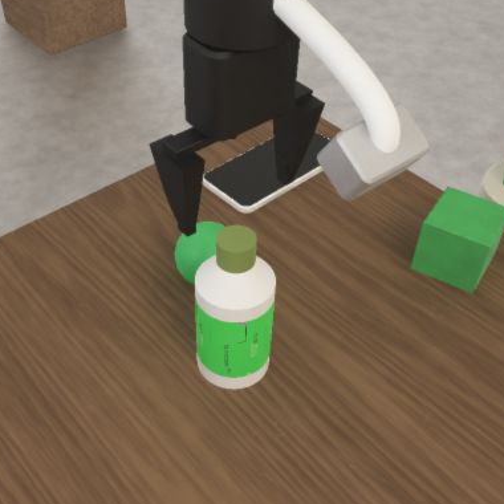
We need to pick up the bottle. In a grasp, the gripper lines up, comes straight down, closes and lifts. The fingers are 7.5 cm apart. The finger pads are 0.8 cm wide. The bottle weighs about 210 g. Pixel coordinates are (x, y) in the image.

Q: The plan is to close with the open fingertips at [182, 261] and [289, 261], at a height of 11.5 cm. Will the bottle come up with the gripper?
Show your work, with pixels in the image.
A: Way in: clear.
The fingers overlap it by 1.9 cm from their tips.
Width at the pads: 2.7 cm
Once gripped, the pads press on it head-on.
Weight: about 210 g
Center of mass: [234, 314], 0.3 cm horizontally from the middle of where it's gripped
The pads can hold that.
Answer: Yes
